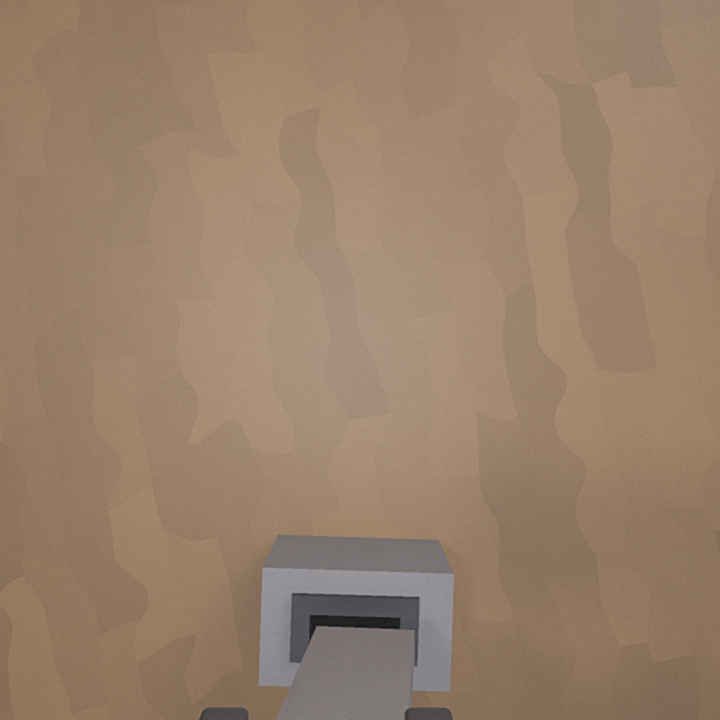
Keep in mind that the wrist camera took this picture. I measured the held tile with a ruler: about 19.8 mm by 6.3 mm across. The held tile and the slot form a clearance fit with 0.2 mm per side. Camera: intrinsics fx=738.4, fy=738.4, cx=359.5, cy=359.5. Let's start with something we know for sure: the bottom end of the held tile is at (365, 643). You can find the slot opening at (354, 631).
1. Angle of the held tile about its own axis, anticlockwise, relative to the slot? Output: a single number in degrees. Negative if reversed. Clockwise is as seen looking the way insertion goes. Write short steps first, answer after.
Across its leading end, its midline runs from (316, 641) to (414, 645)
Matched to the slot, that would run from (317, 639) to (414, 646)
So it's rolled about 2° anticlockwise
=> 2
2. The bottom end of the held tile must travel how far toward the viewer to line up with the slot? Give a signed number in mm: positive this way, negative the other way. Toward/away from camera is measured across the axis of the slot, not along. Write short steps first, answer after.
Leading end at (365, 643), slot at (354, 631)
Gap along the axis ≈ 14.6 mm
Pushed straight in, it lands at (364, 617)
Its miss has a component of 12.9 px toward the viewer
Scale that way ≈ 4.5 px/mm
Offset = 12.9 / 4.5 = 2.9 mm
=> -2.9
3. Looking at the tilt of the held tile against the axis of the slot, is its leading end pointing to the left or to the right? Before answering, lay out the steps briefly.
Leading end at (365, 643)
20 mm back along its center line: (354, 687)
If it were straight, that would be at (366, 686)
The difference has a component of 12.3 px to the left
At about 5.7 px/mm, that's 12.3 / 5.7 = 2.2 mm
Its back end leans asin(2.2 / 20) = 6° that way, so its leading end points to the right
=> Right
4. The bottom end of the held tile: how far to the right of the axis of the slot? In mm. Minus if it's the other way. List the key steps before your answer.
Leading end at (365, 643), slot at (354, 631)
Gap along the axis ≈ 14.6 mm
Pushed straight in, it lands at (364, 617)
Its miss has a component of 10.2 px to the right
Scale that way ≈ 4.5 px/mm
Offset = 10.2 / 4.5 = 2.3 mm
=> 2.3
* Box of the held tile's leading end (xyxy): [316, 625, 414, 660]
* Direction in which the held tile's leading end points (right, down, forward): [0.10, -0.01, 0.99]
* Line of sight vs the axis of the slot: 20 deg
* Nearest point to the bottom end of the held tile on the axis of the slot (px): (354, 657)
